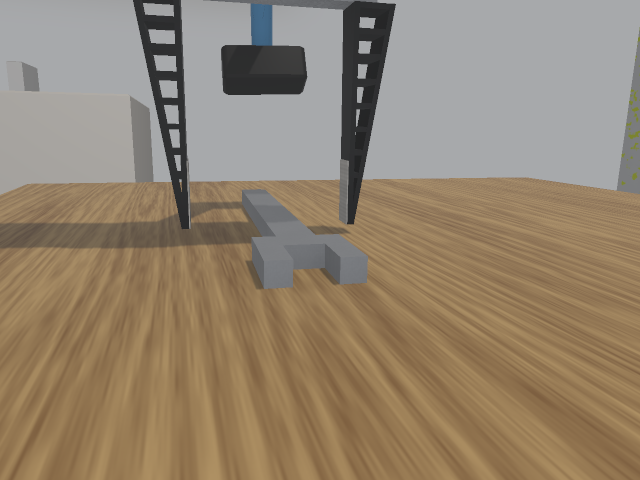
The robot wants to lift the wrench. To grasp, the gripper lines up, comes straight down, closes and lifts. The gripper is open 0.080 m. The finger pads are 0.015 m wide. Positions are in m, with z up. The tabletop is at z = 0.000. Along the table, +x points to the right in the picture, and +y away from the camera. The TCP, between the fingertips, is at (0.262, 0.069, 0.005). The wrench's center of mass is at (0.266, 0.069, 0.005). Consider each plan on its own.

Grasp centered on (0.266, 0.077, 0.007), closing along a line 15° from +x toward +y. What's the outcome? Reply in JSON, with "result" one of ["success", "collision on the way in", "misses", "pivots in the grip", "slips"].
{"result": "success"}

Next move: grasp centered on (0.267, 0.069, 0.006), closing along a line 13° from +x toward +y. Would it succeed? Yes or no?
Yes

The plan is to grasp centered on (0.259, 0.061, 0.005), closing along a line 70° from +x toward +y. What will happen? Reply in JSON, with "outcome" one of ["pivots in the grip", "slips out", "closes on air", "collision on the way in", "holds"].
{"outcome": "collision on the way in"}

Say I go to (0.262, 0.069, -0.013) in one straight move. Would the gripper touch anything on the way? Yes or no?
Yes

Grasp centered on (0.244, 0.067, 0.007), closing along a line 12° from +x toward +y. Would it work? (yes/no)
yes

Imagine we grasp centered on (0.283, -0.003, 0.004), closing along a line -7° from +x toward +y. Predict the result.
It swings in the fingers, since they grip too far from its center of mass.

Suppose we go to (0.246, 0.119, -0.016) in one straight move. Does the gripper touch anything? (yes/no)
yes

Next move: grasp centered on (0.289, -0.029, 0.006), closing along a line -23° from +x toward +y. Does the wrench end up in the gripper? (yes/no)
no

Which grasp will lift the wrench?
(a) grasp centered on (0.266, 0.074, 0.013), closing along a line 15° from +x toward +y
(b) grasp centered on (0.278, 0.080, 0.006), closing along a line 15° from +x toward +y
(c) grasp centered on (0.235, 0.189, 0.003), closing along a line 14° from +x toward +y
(b)

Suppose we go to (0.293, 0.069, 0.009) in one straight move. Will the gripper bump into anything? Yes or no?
No
